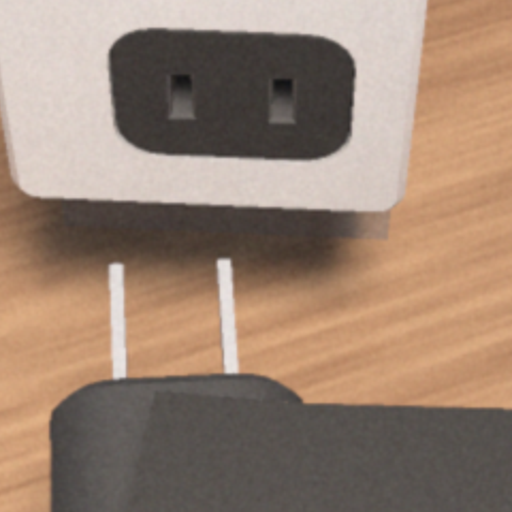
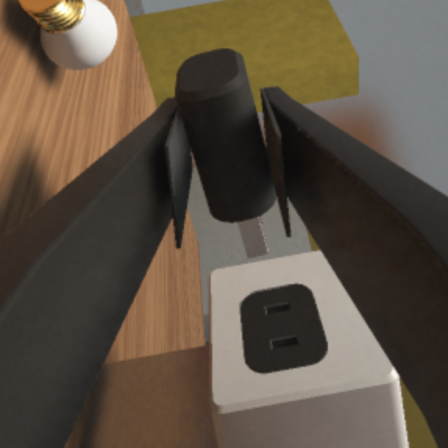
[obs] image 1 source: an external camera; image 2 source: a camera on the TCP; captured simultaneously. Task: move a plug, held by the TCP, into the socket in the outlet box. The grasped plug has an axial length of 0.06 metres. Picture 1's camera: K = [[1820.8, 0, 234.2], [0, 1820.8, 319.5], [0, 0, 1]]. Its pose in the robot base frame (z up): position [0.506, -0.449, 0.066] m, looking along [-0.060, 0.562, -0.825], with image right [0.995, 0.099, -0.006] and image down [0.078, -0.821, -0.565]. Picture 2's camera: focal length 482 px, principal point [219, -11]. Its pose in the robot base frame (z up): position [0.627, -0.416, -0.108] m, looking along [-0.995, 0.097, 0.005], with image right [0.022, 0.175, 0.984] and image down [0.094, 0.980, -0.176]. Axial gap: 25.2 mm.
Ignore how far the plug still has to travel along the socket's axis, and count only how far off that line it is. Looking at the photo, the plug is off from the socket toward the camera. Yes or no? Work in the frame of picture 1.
No
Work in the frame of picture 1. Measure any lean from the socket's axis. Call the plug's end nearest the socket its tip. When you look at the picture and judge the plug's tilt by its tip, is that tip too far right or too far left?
The tip is too far left.
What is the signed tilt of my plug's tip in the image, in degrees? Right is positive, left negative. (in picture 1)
-7°
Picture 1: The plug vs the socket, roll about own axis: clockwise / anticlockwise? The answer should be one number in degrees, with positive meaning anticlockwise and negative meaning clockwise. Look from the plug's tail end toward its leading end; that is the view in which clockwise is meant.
-1
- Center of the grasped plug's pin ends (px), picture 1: [170, 273]
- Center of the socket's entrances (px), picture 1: [231, 99]
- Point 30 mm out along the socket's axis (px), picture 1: [216, 294]
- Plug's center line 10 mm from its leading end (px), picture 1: [174, 346]
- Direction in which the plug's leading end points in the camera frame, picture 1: [-0.06, -0.86, 0.50]
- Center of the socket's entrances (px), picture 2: [280, 324]
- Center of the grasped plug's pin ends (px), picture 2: [255, 239]
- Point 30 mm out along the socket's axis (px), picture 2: [265, 235]
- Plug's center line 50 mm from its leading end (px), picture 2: [217, 98]
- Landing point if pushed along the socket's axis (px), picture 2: [268, 310]
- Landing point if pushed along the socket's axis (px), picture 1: [186, 113]
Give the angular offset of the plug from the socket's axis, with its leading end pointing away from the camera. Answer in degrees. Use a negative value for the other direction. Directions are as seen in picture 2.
7
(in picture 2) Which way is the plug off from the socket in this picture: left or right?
left
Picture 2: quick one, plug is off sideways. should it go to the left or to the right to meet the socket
to the right
